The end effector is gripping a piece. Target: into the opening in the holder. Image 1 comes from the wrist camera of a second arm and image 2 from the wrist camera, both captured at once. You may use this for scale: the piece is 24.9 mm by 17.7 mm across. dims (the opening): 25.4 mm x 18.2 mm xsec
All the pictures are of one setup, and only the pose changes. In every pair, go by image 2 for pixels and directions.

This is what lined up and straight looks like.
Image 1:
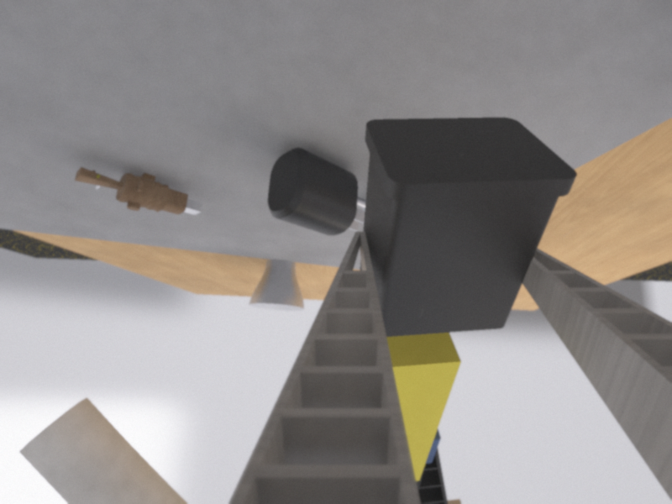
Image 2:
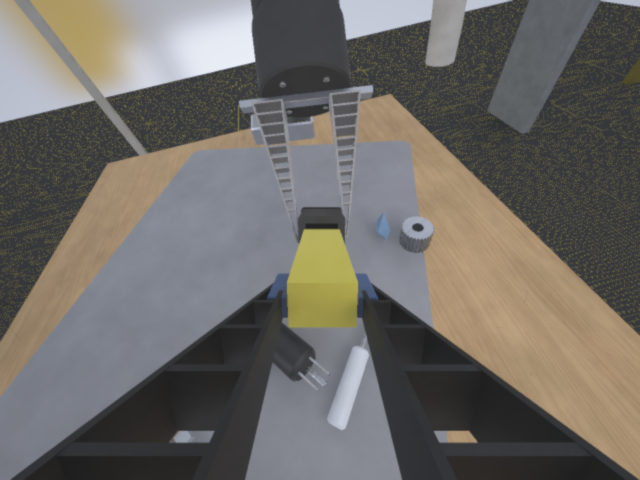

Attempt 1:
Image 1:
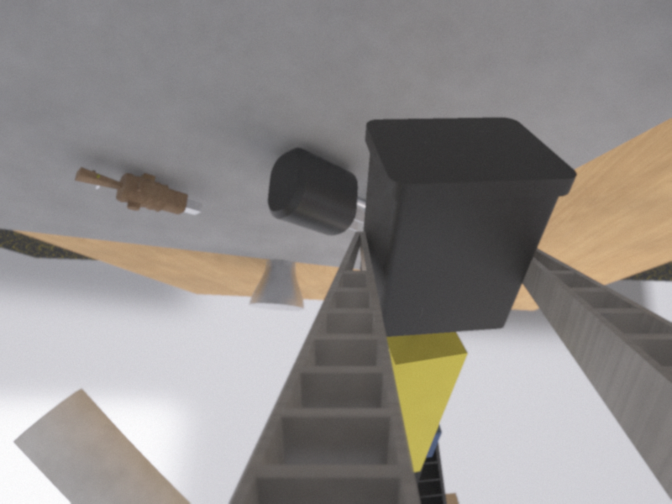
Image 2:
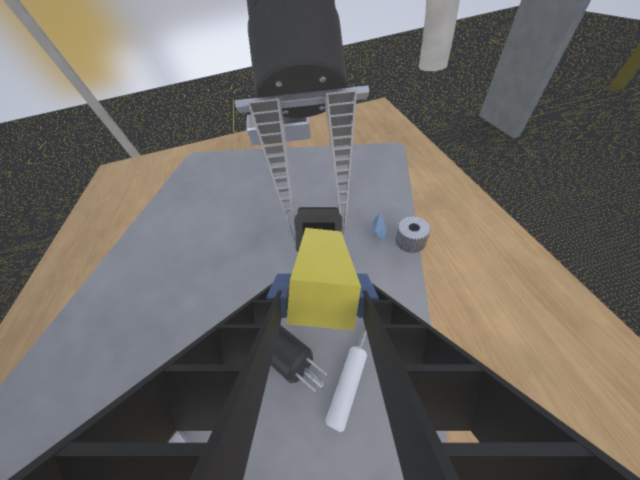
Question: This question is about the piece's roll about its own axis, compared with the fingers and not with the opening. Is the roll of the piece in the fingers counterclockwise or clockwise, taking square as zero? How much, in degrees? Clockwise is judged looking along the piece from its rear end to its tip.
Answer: 6° clockwise

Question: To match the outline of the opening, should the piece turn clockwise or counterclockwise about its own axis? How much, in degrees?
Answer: 6° counterclockwise

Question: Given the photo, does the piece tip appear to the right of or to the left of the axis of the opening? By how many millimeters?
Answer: 2.1 mm right

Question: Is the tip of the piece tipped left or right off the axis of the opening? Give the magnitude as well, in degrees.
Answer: 1° right

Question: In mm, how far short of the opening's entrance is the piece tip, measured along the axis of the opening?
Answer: 21.4 mm
